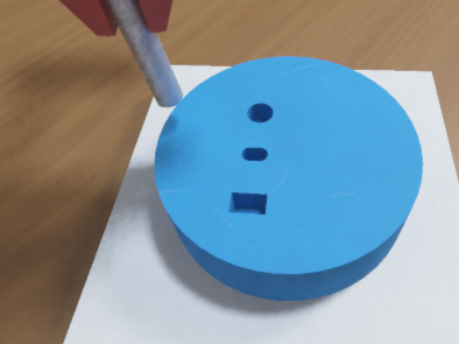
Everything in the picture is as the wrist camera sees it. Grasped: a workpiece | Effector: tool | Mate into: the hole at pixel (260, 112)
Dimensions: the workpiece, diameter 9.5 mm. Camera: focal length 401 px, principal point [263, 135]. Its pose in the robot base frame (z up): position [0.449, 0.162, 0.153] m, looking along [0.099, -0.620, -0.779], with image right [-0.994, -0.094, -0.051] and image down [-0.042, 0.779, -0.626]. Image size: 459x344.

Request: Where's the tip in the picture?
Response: [171, 101]

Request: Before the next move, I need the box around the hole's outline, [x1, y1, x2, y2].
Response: [247, 103, 273, 122]

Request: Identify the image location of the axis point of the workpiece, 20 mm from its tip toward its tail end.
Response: [148, 52]

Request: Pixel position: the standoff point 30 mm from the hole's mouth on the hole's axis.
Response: [254, 48]

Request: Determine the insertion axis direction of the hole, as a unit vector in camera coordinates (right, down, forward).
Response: [0.05, 0.63, 0.78]

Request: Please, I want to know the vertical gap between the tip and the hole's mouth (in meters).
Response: 0.0105

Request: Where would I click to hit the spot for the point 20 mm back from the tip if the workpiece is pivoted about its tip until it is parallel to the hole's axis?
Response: [156, 56]

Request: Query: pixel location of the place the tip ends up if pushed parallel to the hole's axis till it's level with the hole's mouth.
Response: [178, 120]

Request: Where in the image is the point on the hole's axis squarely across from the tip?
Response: [258, 92]

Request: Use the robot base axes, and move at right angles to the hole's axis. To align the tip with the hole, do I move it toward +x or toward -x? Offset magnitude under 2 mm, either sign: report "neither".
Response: -x

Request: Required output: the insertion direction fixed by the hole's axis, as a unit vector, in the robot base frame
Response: [0.00, 0.00, -1.00]

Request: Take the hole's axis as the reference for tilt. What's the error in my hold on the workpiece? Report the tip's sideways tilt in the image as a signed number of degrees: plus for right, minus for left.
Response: 7°

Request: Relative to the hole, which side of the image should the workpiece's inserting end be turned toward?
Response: Left

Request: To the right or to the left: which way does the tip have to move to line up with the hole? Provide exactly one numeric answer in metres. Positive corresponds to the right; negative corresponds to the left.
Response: 0.0302

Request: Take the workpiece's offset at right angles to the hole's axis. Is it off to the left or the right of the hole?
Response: left

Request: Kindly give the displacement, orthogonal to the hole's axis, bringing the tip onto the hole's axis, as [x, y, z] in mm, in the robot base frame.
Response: [-30.0, -5.4, 0.0]

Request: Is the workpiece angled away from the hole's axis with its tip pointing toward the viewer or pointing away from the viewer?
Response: Toward

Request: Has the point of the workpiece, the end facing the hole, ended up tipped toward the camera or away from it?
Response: Toward the camera
